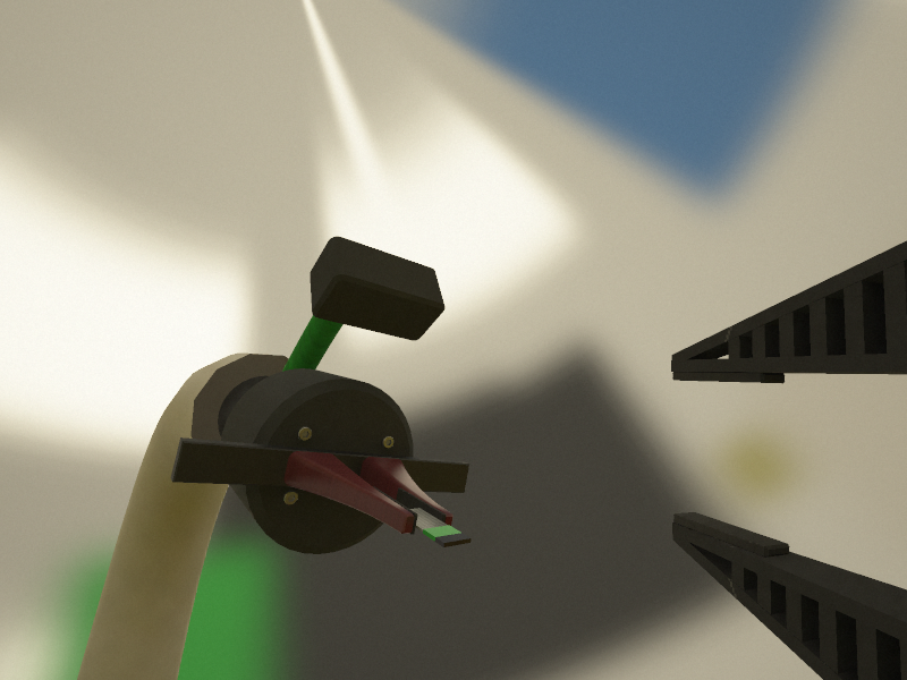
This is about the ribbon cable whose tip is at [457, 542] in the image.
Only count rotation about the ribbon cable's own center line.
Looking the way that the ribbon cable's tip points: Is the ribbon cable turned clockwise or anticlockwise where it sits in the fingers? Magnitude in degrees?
clockwise, 7°
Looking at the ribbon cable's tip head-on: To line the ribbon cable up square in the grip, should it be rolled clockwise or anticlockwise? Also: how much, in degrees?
clockwise, 7°
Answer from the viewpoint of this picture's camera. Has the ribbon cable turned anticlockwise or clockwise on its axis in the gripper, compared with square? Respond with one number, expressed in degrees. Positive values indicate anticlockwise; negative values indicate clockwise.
7
